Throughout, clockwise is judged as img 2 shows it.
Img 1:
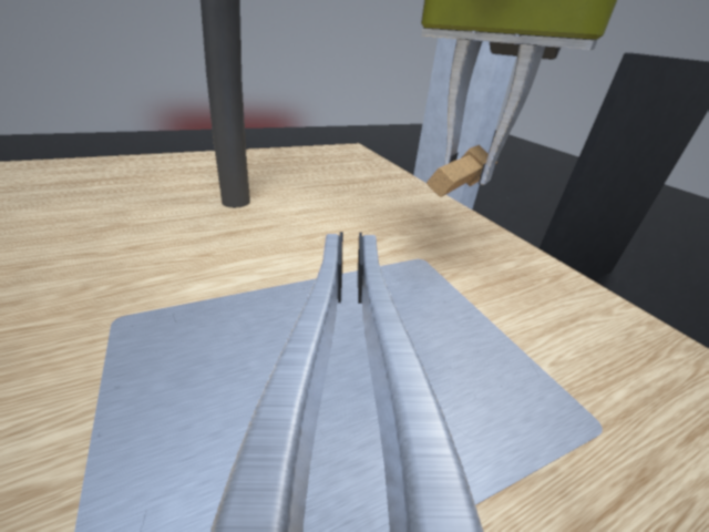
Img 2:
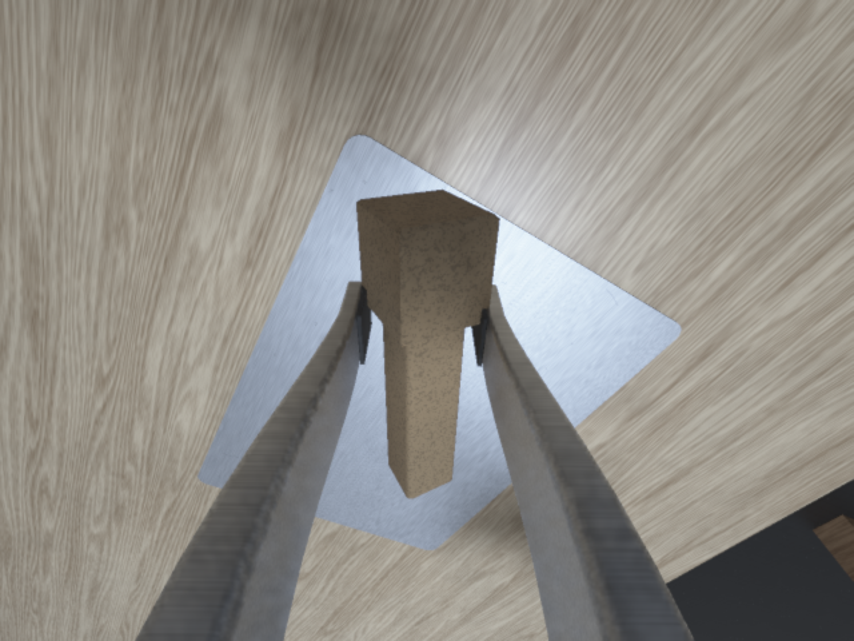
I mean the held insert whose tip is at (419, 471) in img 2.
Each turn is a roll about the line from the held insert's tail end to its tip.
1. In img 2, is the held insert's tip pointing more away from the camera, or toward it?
Away

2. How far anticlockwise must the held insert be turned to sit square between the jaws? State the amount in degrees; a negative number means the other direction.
-28

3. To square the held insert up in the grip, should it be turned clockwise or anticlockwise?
Clockwise
